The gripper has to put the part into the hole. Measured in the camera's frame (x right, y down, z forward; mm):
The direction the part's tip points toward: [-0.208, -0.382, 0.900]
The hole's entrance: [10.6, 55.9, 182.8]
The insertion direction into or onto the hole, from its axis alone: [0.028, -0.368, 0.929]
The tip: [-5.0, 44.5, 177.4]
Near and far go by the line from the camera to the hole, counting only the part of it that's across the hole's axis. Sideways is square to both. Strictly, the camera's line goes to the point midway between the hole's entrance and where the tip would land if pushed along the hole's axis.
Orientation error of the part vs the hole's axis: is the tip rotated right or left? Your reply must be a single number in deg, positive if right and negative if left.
-14
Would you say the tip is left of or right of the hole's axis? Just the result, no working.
Left
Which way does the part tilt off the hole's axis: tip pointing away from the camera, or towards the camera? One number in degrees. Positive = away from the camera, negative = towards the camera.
-1
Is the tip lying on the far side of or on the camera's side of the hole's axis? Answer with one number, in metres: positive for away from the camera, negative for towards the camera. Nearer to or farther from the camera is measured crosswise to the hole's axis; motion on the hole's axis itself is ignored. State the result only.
-0.0125
